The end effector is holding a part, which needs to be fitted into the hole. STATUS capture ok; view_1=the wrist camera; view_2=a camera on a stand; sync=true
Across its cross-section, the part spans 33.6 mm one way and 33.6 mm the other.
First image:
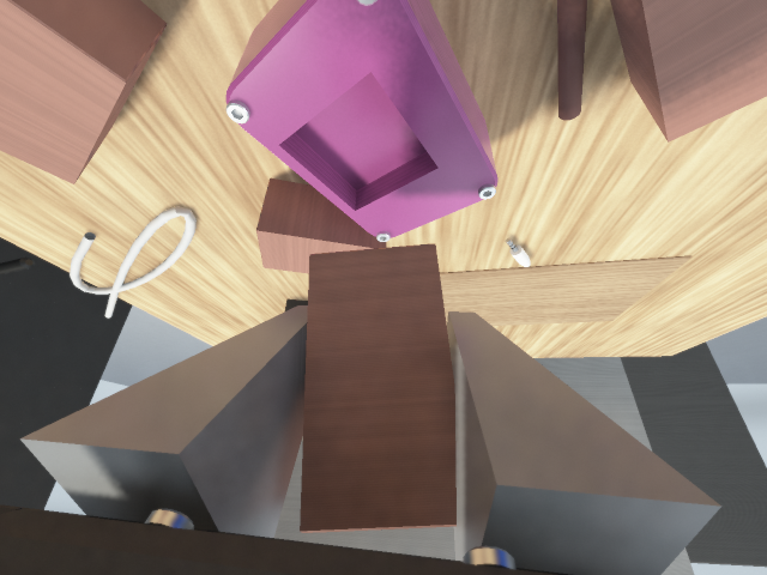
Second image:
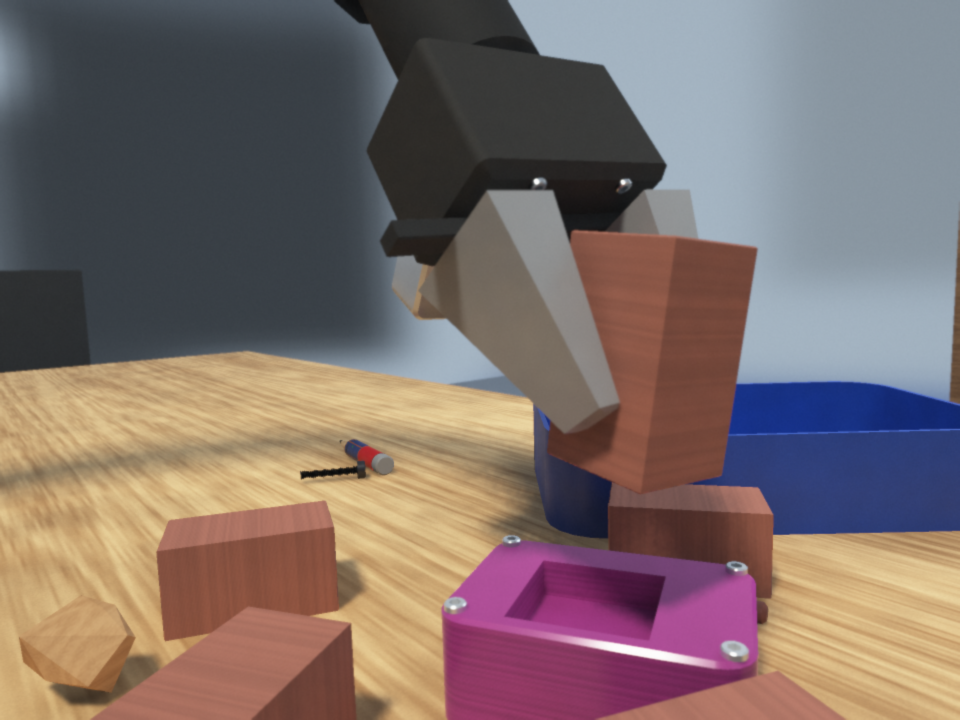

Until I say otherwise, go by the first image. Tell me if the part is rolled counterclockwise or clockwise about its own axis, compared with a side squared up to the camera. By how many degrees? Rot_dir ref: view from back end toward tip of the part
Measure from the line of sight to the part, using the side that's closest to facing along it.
Counterclockwise, 4°
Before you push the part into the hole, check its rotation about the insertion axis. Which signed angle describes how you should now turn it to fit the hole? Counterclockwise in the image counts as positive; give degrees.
+32°
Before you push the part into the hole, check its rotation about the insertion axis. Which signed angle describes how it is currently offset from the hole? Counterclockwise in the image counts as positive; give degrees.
-32°
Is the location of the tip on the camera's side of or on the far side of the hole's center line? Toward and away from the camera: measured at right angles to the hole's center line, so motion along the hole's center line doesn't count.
Far side
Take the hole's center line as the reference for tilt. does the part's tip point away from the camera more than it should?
no
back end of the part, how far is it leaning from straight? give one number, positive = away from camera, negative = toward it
+6°
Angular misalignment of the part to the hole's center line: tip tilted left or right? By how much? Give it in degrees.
Left, 5°
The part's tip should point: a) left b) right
b
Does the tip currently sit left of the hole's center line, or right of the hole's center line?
Right
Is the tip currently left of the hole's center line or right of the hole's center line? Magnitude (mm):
Right, 7.3 mm
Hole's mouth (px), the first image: (361, 156)
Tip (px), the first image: (377, 273)
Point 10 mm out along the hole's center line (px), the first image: (359, 177)
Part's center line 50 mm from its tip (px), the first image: (387, 452)
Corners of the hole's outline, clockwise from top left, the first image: (278, 145), (371, 71), (438, 167), (355, 211)
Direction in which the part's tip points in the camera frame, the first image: [-0.06, -0.93, 0.37]
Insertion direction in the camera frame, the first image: [0.02, -0.88, 0.47]
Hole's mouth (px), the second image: (589, 595)
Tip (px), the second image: (632, 465)
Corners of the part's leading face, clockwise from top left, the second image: (548, 454), (626, 442), (719, 476), (640, 494)
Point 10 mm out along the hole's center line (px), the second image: (589, 562)
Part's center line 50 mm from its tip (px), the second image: (657, 283)
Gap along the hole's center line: 40.1 mm
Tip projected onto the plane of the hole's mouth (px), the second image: (633, 603)
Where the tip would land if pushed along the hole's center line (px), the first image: (380, 181)
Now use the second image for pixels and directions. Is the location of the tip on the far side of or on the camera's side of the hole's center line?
Camera's side
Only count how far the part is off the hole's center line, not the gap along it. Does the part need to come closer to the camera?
No.
